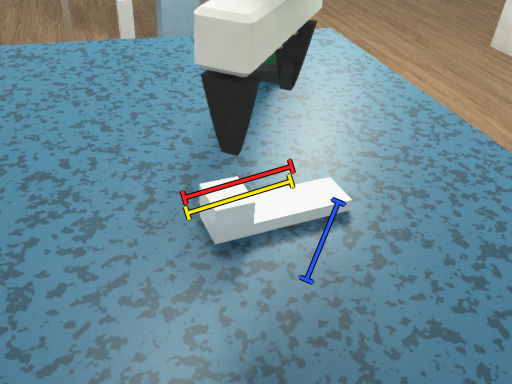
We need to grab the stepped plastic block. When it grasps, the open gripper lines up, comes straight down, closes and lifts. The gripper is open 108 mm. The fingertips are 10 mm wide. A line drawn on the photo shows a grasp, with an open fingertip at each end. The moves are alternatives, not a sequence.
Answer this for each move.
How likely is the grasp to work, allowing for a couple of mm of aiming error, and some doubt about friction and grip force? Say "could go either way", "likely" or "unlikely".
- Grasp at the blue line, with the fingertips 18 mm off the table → unlikely
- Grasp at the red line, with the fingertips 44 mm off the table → unlikely
